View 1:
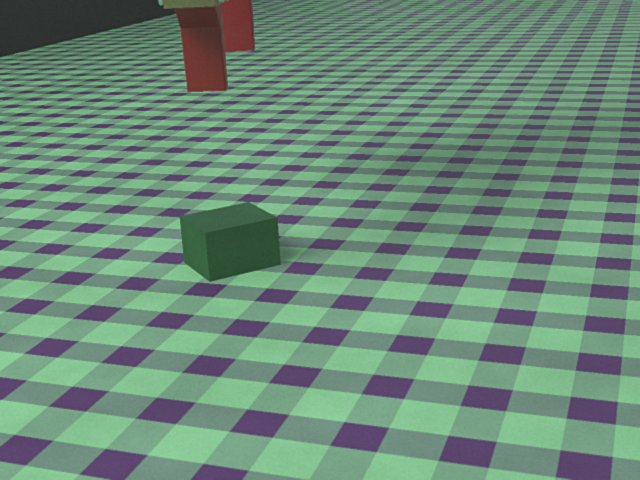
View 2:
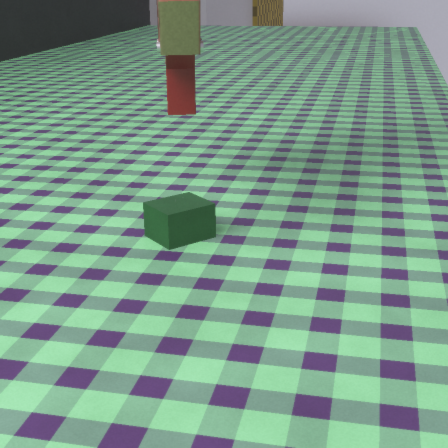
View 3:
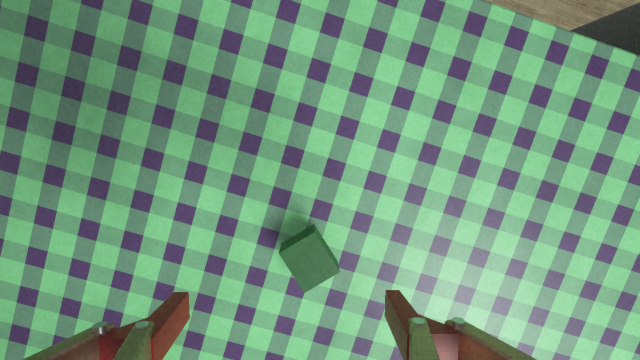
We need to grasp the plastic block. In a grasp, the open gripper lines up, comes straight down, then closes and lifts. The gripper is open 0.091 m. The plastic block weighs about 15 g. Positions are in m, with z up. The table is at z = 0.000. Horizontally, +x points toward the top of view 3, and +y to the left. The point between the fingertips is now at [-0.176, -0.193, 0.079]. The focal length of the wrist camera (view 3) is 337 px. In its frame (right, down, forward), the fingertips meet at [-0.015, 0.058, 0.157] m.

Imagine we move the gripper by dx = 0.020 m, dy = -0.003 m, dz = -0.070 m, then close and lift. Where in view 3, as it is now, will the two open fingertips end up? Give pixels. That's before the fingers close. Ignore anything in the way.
[230, 223] and [367, 223]

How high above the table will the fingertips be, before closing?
0.009 m

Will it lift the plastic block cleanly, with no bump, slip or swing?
No.
